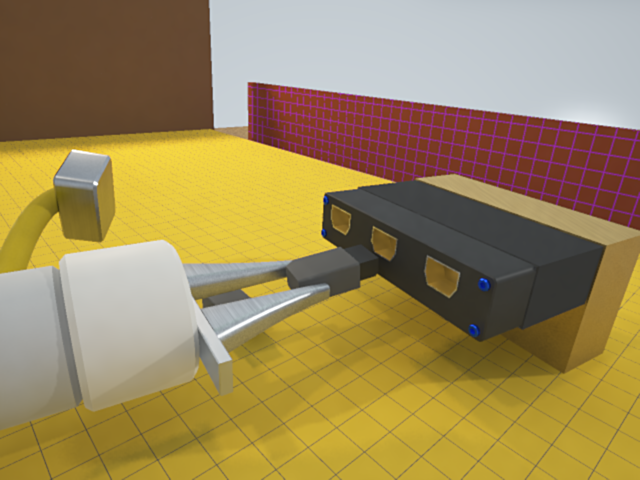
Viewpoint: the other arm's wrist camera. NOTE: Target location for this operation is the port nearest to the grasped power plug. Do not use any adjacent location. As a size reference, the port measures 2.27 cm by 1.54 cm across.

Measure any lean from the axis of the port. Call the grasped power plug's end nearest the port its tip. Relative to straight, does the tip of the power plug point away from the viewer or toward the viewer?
toward
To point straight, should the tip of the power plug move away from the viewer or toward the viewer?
away
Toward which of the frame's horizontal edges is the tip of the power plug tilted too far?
Toward the top edge
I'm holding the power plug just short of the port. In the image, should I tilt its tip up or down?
Down
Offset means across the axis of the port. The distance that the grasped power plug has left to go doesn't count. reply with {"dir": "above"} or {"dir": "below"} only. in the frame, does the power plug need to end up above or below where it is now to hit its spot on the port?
{"dir": "above"}
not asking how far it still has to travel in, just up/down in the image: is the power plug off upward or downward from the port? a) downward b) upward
a
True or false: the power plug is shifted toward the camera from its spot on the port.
False
